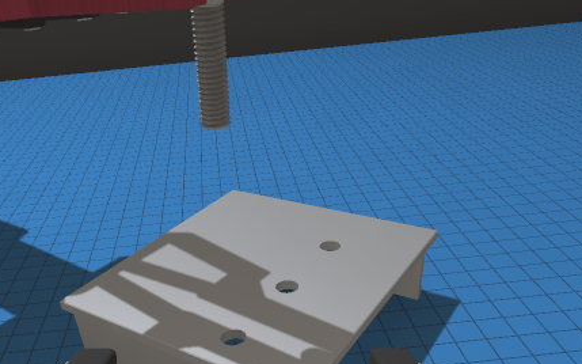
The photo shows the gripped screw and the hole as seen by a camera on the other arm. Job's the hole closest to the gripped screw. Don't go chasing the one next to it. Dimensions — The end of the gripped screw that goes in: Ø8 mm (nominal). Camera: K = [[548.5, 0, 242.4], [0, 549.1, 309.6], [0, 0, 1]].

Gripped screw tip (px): (215, 124)
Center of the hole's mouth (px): (233, 337)
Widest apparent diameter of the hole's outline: 26 px
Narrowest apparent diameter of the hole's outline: 16 px
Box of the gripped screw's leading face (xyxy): [201, 118, 230, 130]
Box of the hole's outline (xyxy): [220, 329, 246, 345]
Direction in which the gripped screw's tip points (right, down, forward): [0.04, 0.76, 0.65]
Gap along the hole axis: 69 mm
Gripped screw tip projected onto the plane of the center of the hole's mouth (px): (238, 332)
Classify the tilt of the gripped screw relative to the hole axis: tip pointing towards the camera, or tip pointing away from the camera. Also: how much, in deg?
Away, 5.2 degrees
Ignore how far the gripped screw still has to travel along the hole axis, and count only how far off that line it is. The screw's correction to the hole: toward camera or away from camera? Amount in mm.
Toward camera, 2 mm.
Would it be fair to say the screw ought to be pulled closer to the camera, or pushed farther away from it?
pulled
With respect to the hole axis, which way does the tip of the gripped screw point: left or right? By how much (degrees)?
Left, 2.0 degrees
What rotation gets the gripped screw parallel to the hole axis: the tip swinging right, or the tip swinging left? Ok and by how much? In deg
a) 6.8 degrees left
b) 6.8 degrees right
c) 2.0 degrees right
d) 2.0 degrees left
c
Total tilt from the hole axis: 5.6 degrees
